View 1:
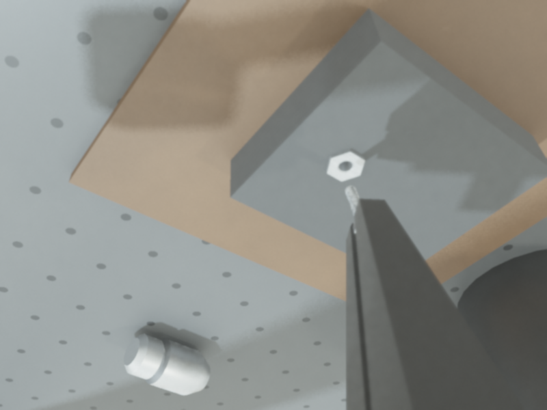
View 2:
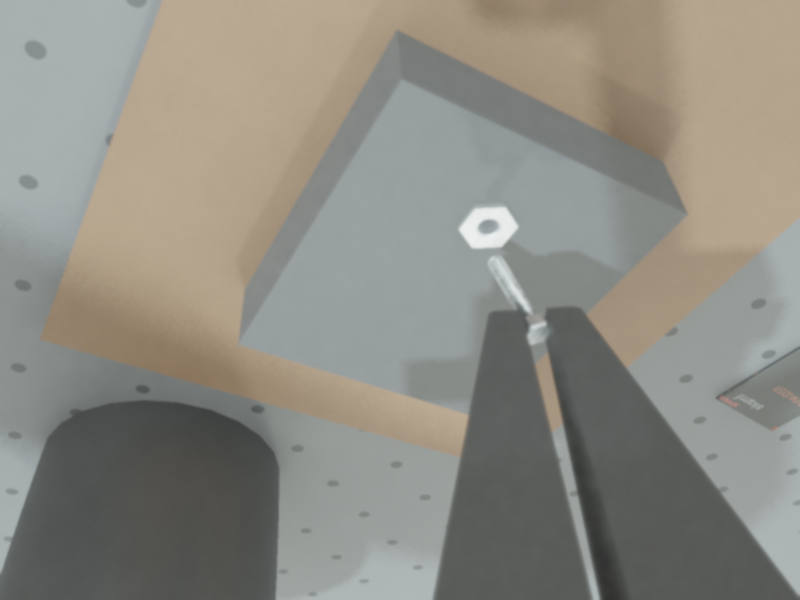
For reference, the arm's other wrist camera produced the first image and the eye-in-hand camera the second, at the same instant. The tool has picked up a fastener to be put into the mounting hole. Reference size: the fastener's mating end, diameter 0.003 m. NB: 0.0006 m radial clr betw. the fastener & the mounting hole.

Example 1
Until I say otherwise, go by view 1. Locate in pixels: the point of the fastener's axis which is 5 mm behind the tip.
(353, 199)

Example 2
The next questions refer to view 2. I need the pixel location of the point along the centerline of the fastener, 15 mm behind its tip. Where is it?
(527, 317)

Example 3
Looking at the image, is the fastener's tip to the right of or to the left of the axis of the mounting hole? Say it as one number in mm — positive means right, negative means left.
0.0

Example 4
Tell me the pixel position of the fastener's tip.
(495, 261)

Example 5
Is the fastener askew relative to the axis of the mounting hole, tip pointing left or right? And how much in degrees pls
Left, 14 deg

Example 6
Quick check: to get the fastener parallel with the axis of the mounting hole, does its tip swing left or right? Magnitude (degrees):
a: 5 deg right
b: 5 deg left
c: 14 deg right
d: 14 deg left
c

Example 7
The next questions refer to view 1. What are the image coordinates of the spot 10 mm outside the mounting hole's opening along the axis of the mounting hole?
(351, 191)

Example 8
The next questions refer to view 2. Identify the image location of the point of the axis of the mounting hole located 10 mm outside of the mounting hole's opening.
(495, 263)

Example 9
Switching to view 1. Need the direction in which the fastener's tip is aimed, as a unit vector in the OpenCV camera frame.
[-0.06, -0.52, 0.85]

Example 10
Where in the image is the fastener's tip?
(350, 190)

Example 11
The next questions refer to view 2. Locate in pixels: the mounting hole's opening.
(488, 228)

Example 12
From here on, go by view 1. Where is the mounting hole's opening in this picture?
(345, 167)

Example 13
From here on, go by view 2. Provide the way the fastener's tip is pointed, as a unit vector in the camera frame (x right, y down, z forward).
[-0.29, -0.67, 0.69]

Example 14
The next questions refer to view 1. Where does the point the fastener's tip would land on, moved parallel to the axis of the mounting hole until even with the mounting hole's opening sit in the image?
(345, 167)

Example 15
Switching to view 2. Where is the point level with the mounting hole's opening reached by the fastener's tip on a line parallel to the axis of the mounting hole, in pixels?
(488, 227)
